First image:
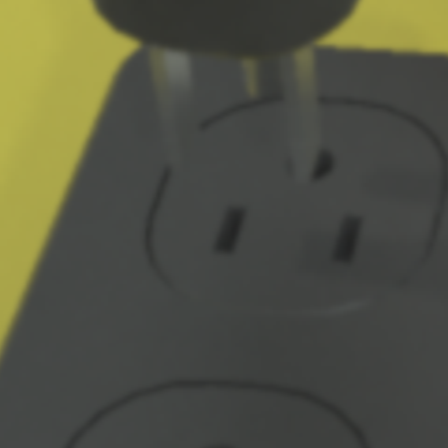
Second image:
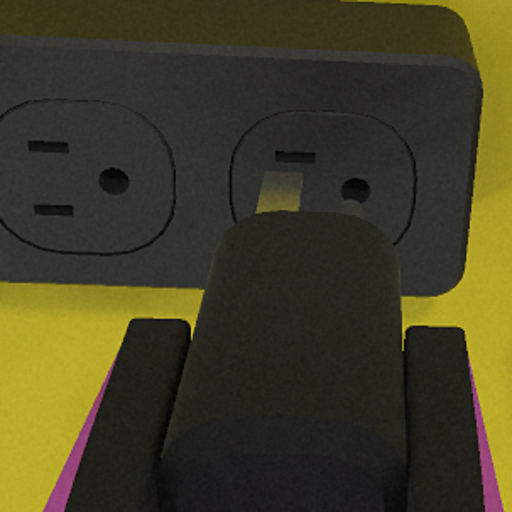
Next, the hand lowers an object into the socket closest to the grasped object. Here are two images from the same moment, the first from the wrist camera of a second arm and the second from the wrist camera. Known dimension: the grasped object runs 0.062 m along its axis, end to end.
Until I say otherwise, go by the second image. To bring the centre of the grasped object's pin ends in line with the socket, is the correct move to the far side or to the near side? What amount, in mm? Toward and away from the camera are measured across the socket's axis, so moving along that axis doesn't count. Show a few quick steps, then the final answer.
The second image: tip at (314, 208), socket at (323, 189)
The first image: tip at (257, 125), socket at (298, 200)
Let g be the gap along the axis, d the offset away from the second image's camera, and s the offset to the right in the second image
s ≈ -1.2 mm
In the second image it looks 3.2 mm out along the axis: 0.49 g + 0.87 d + 0.01 s = 3.2
In the first image it looks 8.2 mm out along the axis: 0.74 g - 0.25 d + 0.63 s = 8.2
Solving: g = 11.2 mm, d = -2.6 mm
So: 2.6 mm to the far side
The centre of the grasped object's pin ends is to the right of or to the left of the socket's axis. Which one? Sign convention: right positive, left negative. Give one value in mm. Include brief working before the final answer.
Tip at (314, 208), socket at (323, 189)
Gap along the axis ≈ 11.2 mm
Pushed straight in, it lands at (317, 176)
Its miss has a component of 6.4 px left
Scale that way ≈ 5.59 px/mm
Offset = 6.4 / 5.59 = 1.1 mm
So: -1.1
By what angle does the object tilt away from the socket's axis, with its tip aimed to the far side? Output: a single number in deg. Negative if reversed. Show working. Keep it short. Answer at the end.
If it were straight, the object would be seen about 31° from end-on
It's seen about 33° from end-on
Its rear end leans 33 - 31 = 2° to the far side, so its tip points to the near side
So: -2
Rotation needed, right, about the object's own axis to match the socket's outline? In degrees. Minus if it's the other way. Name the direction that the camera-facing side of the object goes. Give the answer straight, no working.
1
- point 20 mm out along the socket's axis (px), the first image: (274, 53)
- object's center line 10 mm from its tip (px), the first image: (247, 48)
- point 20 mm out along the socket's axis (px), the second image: (317, 252)
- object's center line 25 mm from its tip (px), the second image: (304, 303)
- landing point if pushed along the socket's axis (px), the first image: (271, 205)
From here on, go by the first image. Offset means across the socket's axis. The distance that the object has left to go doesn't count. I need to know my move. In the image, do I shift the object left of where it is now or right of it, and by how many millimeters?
Right of it, 2.9 mm
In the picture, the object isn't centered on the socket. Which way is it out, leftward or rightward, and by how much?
Leftward, 2.9 mm
